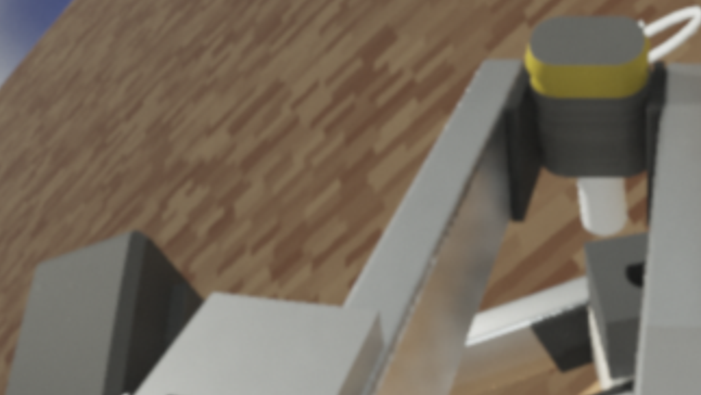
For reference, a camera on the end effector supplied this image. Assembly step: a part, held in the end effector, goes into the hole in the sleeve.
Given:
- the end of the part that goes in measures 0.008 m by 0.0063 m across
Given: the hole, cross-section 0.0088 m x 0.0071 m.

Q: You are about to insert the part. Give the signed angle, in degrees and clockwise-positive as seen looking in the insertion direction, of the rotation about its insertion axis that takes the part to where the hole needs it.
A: -16°

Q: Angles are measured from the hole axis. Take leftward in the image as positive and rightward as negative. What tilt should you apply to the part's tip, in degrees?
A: 2°

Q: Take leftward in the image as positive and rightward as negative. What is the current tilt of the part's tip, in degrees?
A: -2°

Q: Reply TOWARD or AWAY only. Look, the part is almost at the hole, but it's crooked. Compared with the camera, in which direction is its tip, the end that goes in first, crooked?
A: AWAY

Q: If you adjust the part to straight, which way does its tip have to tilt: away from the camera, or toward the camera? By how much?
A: Toward the camera, 2 degrees

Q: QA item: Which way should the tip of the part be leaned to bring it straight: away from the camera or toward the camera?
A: The tip should be leaned 2° toward the camera.

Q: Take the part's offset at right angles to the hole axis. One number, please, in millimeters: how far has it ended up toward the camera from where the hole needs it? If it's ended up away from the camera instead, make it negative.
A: +2.9 mm

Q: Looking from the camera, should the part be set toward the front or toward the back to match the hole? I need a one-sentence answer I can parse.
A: It should be set toward the back.

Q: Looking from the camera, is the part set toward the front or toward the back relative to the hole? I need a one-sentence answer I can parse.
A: It is set toward the front.

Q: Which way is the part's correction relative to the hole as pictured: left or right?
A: Right

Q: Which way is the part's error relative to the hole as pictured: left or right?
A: Left
